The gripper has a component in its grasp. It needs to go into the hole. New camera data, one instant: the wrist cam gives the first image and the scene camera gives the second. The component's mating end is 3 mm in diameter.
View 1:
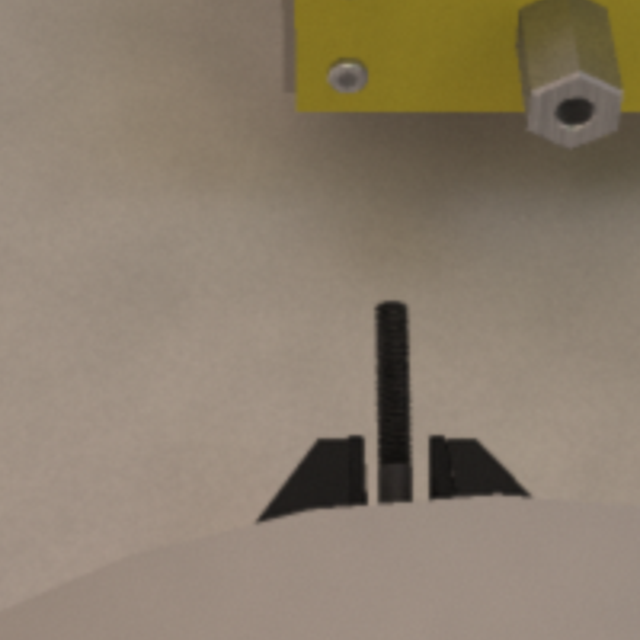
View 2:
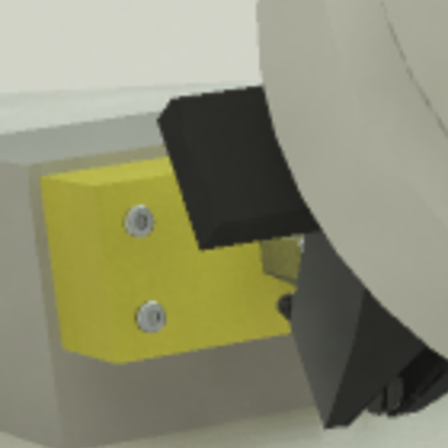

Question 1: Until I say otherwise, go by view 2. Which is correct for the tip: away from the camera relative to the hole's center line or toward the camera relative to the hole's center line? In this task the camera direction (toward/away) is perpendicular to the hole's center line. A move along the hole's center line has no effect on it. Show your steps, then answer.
View 2: tip at [286, 303], hole at [332, 256]
View 1: tip at [391, 306], hole at [575, 113]
Let g be the gap along the axis, d the offset away from view 2's camera, and s the offset downward in view 2
s ≈ 7.1 mm
In view 2 it looks -4.7 mm out along the axis: 0.45 g + 0.89 d - 0.01 s = -4.7
In view 1 it looks 14.2 mm out along the axis: 0.68 g + 0.38 d + 0.63 s = 14.2
Solving: g = 24.0 mm, d = -17.3 mm
So: toward
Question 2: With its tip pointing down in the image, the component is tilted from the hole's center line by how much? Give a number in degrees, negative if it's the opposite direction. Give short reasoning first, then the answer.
Tip at [286, 303]
20 mm back along its center line: [359, 371]
If it were straight, that would be at [357, 318]
The difference has a component of 51.2 px down in the image
At about 8.28 px/mm, that's 51.2 / 8.28 = 6.2 mm
Its rear end leans asin(6.2 / 20) = 18° that way, so its tip points up in the image
So: -18
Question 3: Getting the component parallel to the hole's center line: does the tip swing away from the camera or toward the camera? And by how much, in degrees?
away, 6°
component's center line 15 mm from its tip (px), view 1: [395, 472]
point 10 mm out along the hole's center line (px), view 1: [586, 185]
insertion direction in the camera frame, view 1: [0.00, -0.66, 0.75]
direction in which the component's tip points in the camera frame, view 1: [0.00, -0.87, 0.50]
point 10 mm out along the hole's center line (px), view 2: [366, 262]
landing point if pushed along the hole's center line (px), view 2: [207, 285]
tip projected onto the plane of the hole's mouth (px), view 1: [384, 122]
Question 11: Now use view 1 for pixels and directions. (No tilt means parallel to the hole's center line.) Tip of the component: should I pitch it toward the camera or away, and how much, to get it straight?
Away, 19°
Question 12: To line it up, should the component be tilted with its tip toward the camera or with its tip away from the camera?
Tilt it 19° with its tip away from the camera.
